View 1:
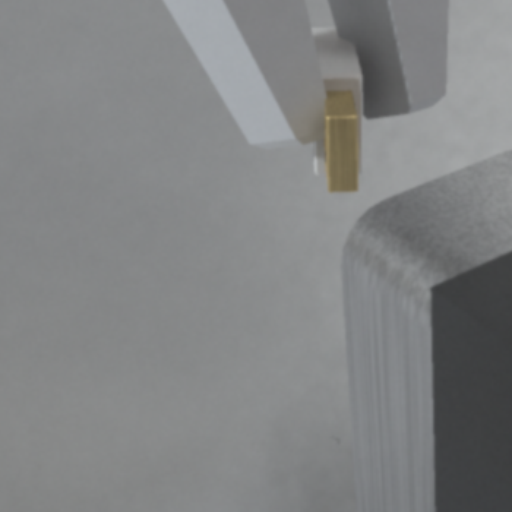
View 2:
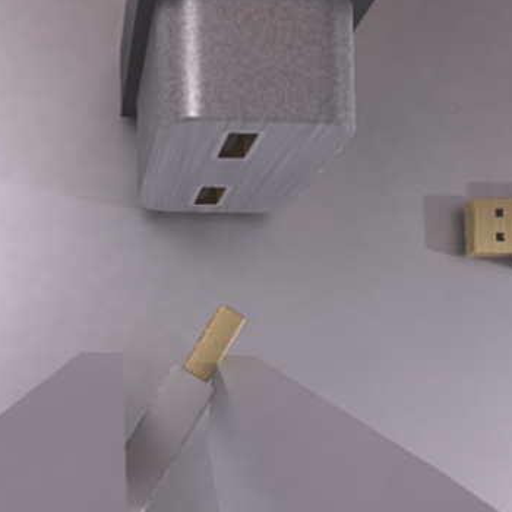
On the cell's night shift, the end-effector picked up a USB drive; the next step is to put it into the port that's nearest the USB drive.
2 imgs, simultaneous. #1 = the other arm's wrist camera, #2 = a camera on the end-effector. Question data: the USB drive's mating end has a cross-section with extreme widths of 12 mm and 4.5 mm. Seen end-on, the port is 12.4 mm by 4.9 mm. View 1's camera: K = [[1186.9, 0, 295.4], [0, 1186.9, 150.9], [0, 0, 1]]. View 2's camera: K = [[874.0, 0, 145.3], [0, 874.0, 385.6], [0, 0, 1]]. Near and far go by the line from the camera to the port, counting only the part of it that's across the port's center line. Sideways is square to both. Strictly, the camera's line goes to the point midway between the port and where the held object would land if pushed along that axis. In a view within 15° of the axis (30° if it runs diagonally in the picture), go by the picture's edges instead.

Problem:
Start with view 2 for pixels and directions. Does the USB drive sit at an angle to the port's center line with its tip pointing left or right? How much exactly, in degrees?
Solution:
31 deg right
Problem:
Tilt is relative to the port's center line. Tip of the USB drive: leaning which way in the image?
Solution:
Right
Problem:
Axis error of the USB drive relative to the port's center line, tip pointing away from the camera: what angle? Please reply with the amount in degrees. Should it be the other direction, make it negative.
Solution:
-1
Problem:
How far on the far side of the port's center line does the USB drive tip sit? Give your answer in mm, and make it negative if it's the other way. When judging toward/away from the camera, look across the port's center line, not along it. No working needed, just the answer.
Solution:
-1.0
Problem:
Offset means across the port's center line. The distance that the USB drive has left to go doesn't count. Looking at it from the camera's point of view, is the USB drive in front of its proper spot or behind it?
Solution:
front
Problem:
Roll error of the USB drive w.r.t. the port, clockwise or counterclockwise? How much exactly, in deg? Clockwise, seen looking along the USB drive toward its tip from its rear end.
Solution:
4 deg counterclockwise
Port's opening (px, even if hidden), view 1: (458, 244)
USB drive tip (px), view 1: (342, 155)
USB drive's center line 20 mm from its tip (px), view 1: (335, 109)
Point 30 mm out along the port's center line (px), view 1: (327, 158)
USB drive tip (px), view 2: (231, 313)
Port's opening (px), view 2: (237, 146)
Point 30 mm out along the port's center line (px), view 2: (239, 325)
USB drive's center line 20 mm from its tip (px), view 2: (168, 419)
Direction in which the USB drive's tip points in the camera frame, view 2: [0.51, -0.86, 0.00]
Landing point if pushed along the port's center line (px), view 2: (228, 144)
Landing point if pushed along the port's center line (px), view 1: (467, 235)
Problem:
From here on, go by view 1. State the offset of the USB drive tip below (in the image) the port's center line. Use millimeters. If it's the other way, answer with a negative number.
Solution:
-1.6
